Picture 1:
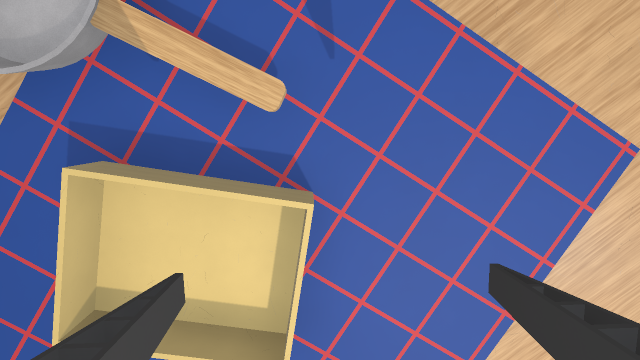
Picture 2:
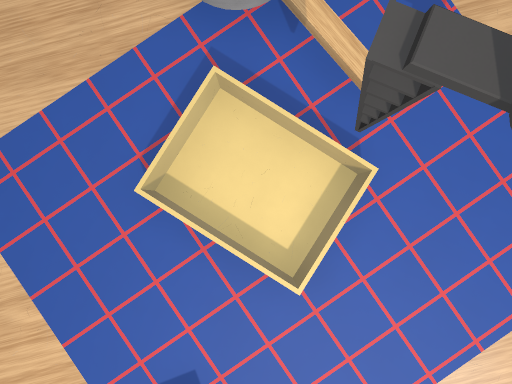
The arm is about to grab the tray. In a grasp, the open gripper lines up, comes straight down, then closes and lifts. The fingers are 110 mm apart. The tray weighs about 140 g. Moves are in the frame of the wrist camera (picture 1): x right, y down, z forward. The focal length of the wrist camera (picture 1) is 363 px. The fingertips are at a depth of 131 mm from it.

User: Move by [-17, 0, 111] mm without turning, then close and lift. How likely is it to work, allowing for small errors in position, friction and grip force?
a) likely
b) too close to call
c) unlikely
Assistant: c
